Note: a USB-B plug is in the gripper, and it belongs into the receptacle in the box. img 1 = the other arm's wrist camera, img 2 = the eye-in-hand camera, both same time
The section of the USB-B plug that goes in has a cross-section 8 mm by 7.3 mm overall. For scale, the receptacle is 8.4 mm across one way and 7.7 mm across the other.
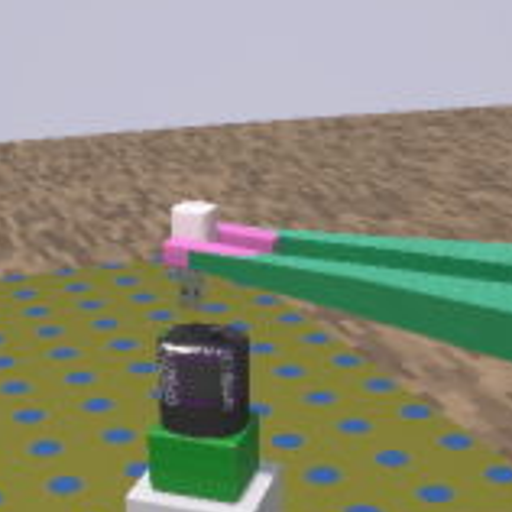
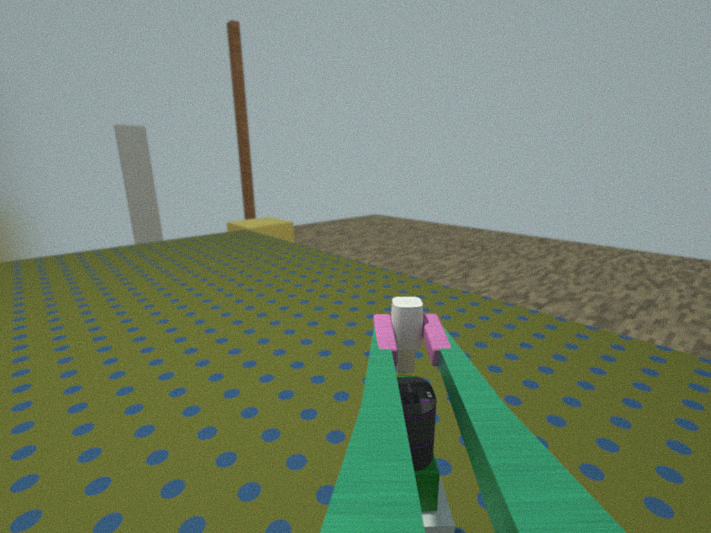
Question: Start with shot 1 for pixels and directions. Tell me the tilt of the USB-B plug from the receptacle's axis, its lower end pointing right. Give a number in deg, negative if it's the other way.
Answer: 0

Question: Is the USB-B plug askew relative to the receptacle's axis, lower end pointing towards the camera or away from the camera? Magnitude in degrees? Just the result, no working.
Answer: 0 degrees

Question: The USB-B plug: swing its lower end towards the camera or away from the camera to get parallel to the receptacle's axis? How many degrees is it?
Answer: 0 degrees
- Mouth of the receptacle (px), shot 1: (215, 338)
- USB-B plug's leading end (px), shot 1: (195, 306)
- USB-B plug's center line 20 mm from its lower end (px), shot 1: (194, 244)
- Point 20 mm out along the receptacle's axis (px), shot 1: (215, 278)
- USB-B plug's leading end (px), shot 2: (405, 368)
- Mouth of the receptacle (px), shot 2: (411, 398)
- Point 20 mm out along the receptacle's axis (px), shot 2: (412, 357)
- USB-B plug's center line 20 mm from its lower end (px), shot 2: (406, 327)
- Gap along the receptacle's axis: 11 mm
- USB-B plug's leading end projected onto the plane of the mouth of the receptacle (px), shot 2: (404, 389)
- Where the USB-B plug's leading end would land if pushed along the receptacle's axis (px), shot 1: (195, 338)

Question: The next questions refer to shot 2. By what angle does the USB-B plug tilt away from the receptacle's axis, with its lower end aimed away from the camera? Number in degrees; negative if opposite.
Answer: 0

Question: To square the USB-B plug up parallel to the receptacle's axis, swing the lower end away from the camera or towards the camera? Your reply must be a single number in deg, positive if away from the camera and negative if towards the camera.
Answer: 0
